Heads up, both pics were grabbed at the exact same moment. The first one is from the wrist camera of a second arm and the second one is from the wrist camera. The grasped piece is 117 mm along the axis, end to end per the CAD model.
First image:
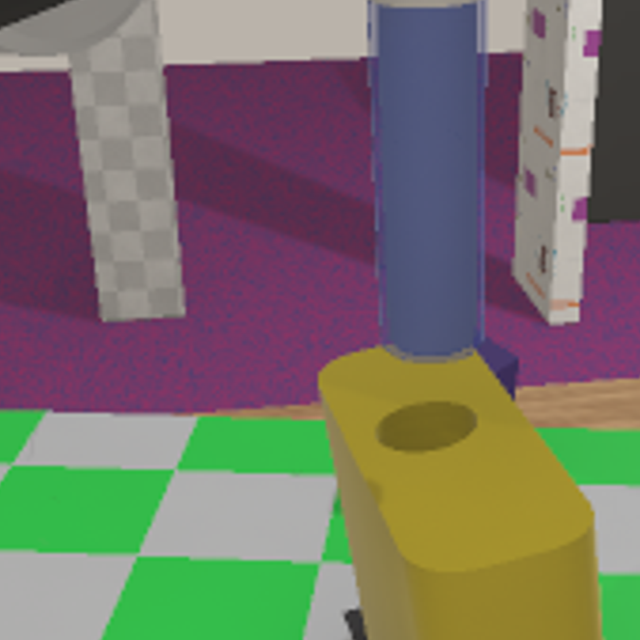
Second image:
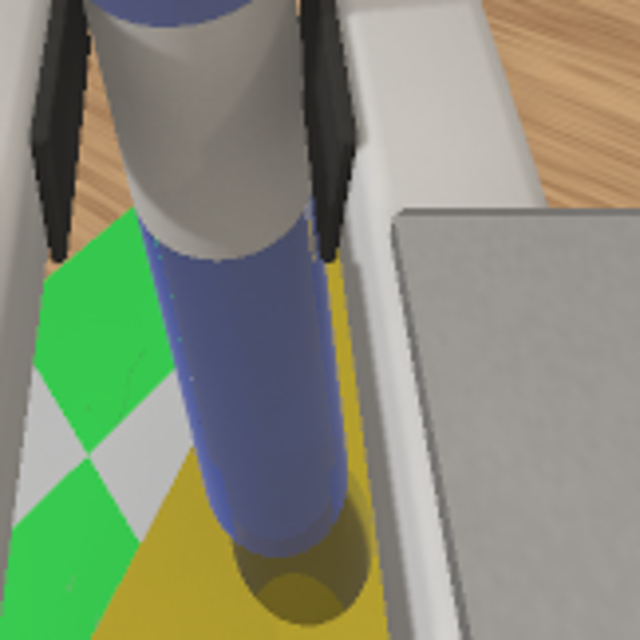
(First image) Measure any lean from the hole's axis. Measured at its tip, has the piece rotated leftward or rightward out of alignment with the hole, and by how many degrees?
Leftward, 6°
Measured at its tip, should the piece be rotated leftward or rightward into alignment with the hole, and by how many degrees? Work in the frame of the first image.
Rightward, 6°
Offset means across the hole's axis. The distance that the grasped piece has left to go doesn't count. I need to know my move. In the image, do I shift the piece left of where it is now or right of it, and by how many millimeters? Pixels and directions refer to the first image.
Left of it, 3 mm
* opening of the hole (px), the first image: (426, 426)
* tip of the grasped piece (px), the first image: (432, 344)
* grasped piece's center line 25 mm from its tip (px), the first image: (429, 206)
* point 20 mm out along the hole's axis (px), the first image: (411, 325)
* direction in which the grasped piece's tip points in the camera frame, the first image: [0.02, 0.81, 0.58]
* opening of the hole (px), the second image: (301, 526)
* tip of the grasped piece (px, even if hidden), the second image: (275, 467)
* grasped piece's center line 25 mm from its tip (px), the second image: (255, 356)
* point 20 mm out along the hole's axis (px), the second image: (302, 463)
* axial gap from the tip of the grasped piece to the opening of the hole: 0.015 m
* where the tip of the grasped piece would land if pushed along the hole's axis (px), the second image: (276, 515)
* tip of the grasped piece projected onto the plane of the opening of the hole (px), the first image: (442, 420)
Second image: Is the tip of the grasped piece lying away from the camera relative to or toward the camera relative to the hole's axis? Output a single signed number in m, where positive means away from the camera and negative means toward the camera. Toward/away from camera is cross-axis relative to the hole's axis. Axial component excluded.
+0.001
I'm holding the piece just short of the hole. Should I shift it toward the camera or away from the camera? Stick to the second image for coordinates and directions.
I should shift it toward the camera.
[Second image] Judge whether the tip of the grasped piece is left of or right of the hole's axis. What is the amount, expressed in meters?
0.003 m left
